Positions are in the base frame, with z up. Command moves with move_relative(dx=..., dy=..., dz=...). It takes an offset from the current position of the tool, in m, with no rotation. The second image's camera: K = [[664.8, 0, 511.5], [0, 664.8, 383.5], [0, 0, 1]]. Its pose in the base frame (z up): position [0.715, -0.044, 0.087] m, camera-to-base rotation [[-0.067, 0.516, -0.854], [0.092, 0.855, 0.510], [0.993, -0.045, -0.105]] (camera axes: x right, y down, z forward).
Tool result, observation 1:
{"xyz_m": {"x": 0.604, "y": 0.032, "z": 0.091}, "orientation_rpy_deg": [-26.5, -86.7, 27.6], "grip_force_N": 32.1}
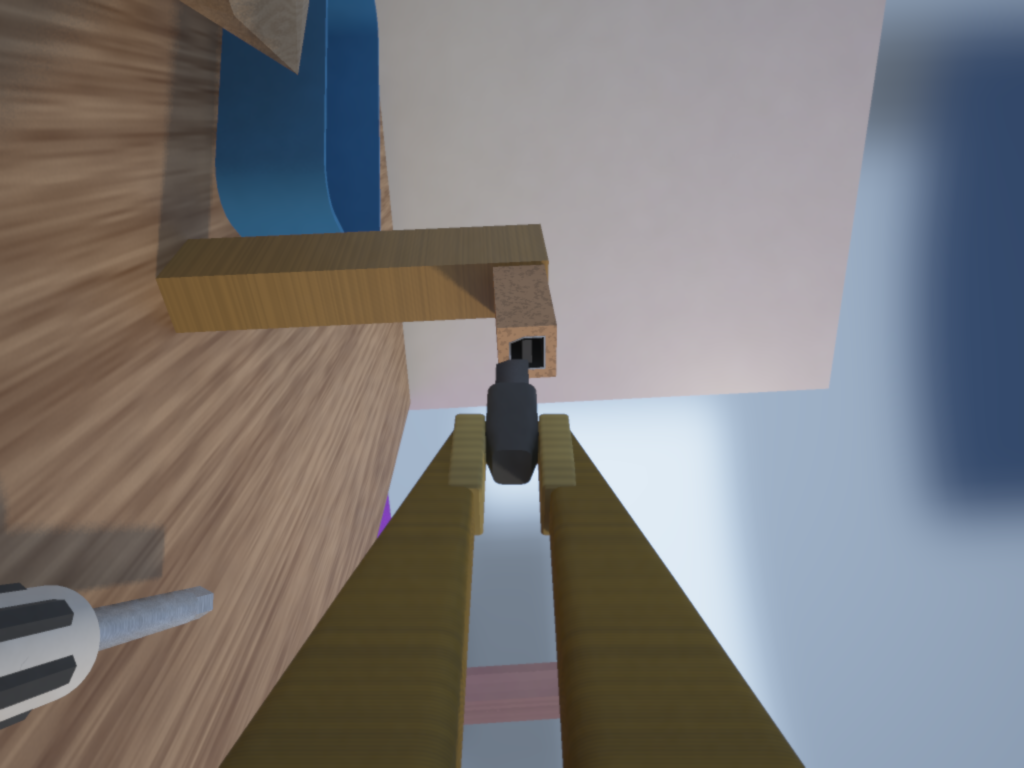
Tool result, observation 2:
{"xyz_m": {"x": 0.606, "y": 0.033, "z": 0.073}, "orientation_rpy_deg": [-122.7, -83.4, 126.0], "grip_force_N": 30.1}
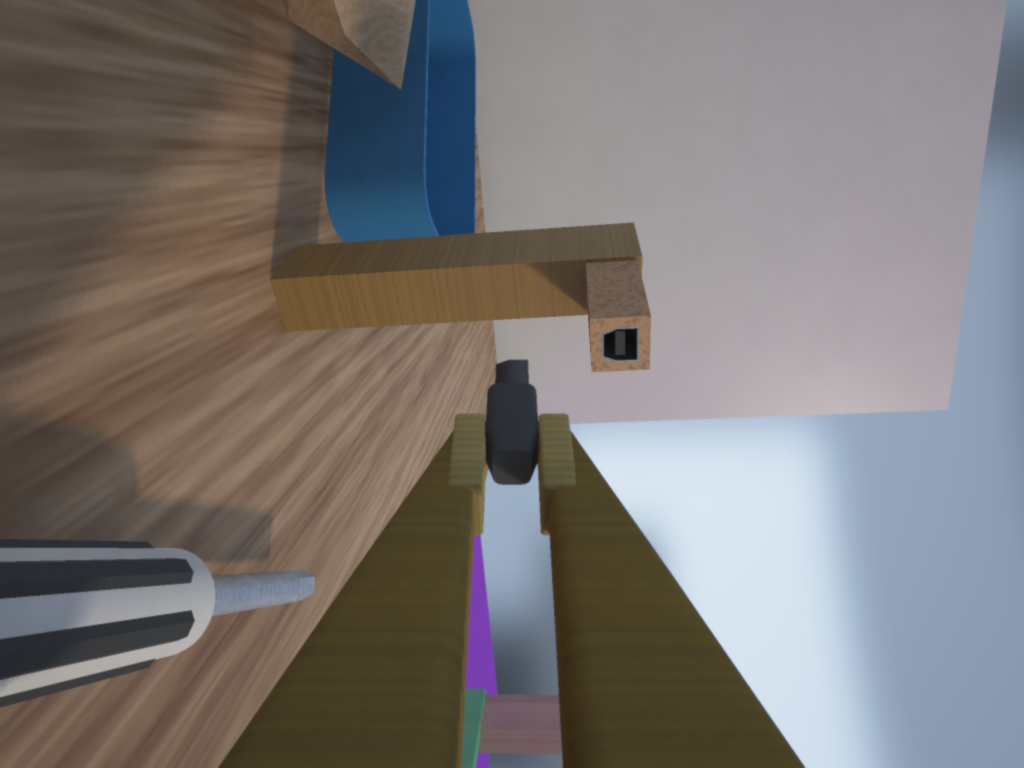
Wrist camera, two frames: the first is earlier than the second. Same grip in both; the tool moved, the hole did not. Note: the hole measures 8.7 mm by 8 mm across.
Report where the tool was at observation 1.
{"x": 0.604, "y": 0.032, "z": 0.091}
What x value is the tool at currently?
0.606 m
